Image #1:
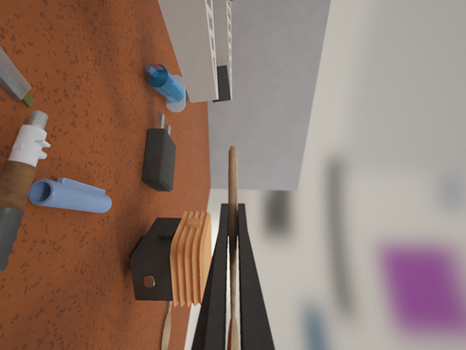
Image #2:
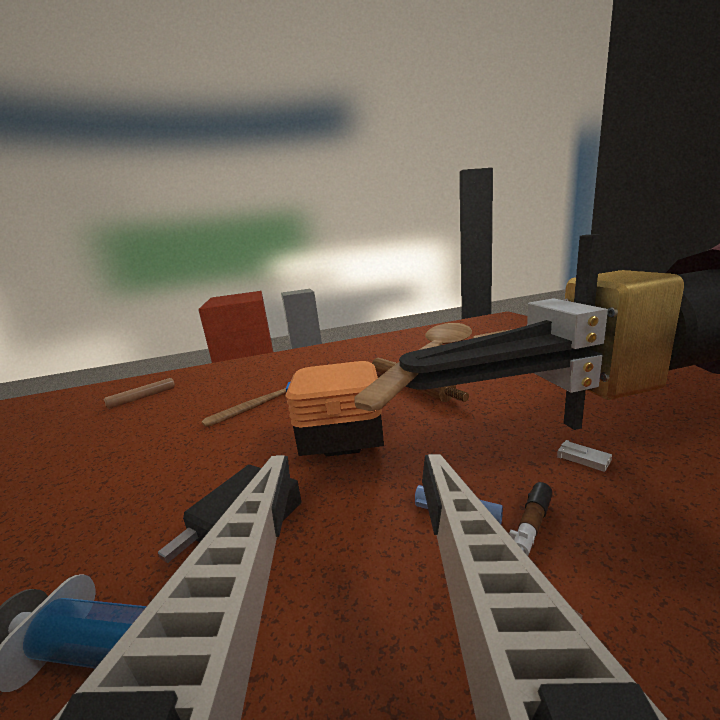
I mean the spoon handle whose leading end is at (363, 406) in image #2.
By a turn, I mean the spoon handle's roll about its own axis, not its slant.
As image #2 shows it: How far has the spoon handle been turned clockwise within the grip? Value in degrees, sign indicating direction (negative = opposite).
+4.1

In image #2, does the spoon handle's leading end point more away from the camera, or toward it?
toward
